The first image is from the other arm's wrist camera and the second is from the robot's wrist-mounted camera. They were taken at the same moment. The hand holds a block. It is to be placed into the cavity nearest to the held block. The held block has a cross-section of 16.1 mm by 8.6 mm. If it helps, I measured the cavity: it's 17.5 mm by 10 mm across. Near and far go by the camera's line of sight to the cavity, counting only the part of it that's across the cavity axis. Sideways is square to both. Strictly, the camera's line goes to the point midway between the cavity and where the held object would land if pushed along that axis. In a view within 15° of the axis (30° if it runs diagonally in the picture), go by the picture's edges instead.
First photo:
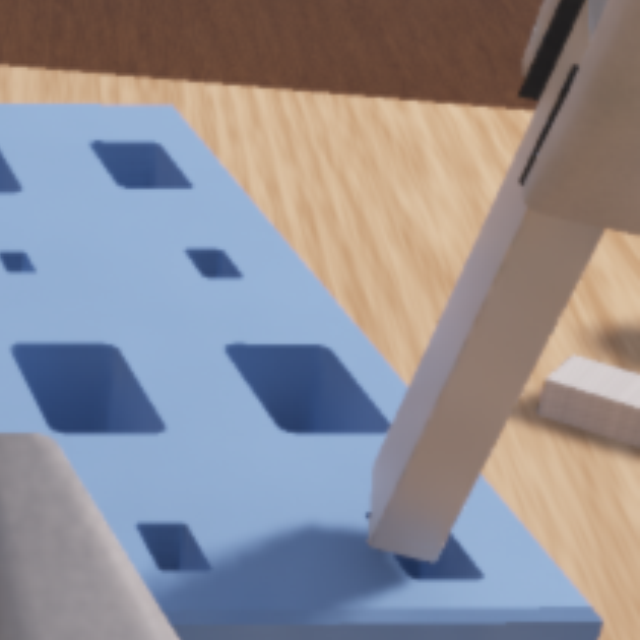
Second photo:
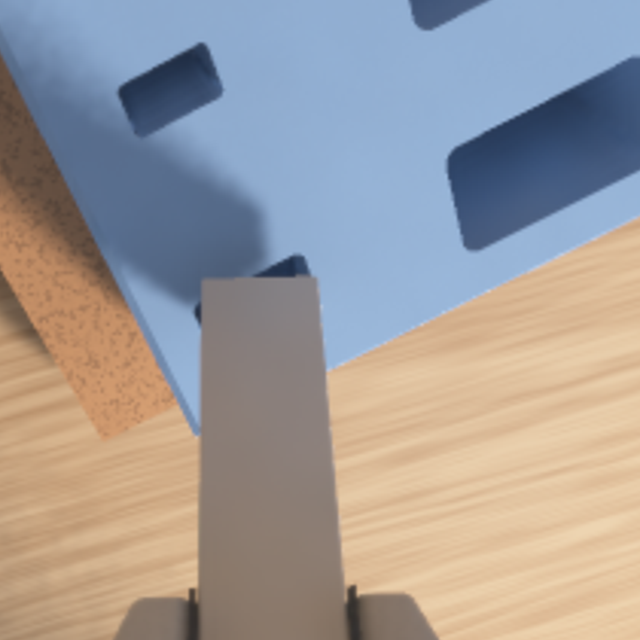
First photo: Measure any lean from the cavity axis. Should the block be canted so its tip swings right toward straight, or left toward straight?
Right
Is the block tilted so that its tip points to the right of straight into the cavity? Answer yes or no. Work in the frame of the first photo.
no
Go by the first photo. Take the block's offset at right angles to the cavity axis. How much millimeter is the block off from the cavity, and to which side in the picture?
3 mm to the left
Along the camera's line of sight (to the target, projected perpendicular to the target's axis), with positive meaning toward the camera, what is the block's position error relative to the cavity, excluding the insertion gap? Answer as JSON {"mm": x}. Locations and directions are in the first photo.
{"mm": 2}
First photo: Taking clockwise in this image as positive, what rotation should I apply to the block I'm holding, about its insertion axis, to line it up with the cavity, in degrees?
-19°
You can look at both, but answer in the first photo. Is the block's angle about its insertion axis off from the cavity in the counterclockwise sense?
No.
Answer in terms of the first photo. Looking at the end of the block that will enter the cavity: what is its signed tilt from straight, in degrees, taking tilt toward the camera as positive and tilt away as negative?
-14°
